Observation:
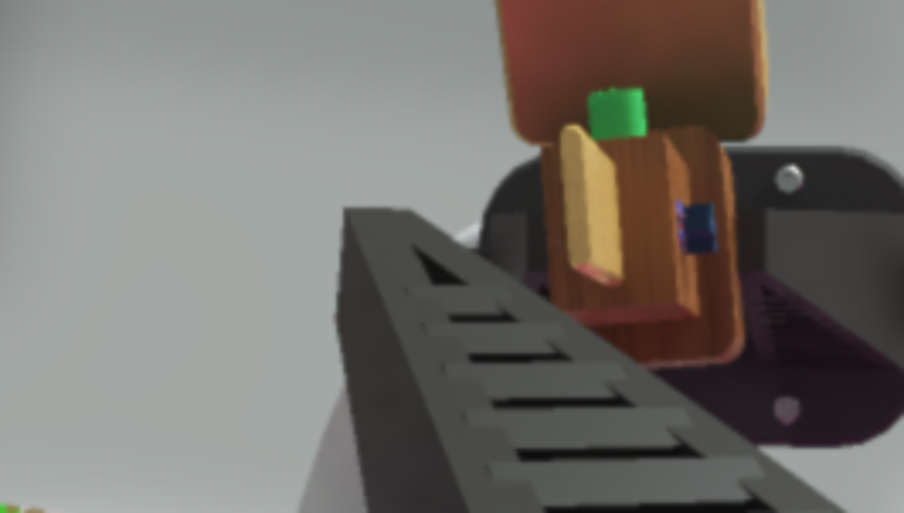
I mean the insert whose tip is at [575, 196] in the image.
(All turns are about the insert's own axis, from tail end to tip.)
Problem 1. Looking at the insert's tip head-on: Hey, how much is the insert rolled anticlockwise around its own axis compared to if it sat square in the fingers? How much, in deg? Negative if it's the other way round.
5
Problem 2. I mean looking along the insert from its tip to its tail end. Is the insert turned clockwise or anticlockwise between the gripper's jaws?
anticlockwise
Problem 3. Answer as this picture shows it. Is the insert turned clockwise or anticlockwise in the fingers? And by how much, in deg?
5 degrees anticlockwise
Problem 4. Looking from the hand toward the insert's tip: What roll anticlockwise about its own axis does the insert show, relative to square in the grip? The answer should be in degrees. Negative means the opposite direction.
-5
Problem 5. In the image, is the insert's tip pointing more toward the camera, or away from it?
toward
